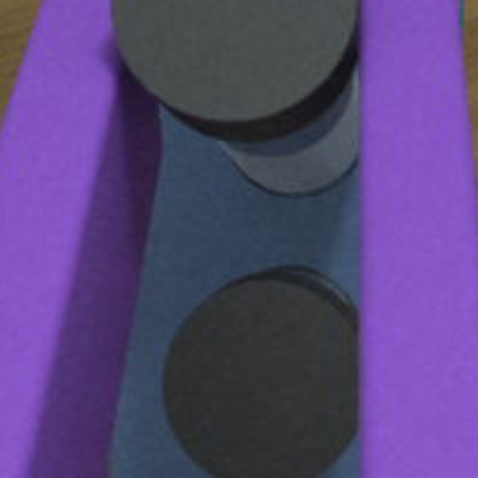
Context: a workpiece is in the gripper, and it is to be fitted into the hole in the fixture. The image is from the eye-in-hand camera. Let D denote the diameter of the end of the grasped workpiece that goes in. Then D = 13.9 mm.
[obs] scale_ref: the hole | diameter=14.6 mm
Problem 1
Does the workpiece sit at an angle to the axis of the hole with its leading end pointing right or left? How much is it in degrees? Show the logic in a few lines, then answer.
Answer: Leading end at (295, 123)
50 mm back along its center line: (243, 18)
If it were straight, that would be at (253, 116)
The difference has a component of 11.4 px left
At about 14.22 px/mm, that's 11.4 / 14.22 = 0.8 mm
Its rear end leans asin(0.8 / 50) = 1° that way, so its leading end points right
So: right, 1°

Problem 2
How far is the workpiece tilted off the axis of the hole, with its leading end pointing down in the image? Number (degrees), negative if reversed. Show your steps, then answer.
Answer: Leading end at (295, 123)
50 mm back along its center line: (243, 18)
If it were straight, that would be at (253, 116)
The difference has a component of 98.2 px up in the image
At about 14.23 px/mm, that's 98.2 / 14.23 = 6.9 mm
Its rear end leans asin(6.9 / 50) = 8° that way, so its leading end points down in the image
So: +8

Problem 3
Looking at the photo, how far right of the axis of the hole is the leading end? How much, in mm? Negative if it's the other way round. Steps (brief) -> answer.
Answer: Leading end at (295, 123), hole at (296, 124)
Gap along the axis ≈ 2.0 mm
Pushed straight in, it lands at (296, 123)
Its miss has a component of 0.0 px left
Scale that way ≈ 10.07 px/mm
Offset = 0.0 / 10.07 = 0.0 mm
So: 0.0
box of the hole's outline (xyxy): [223, 51, 369, 198]
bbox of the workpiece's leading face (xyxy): [232, 61, 358, 186]
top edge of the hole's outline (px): (296, 51)
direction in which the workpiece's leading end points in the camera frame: [0.02, 0.23, 0.97]
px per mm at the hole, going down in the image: 10.1
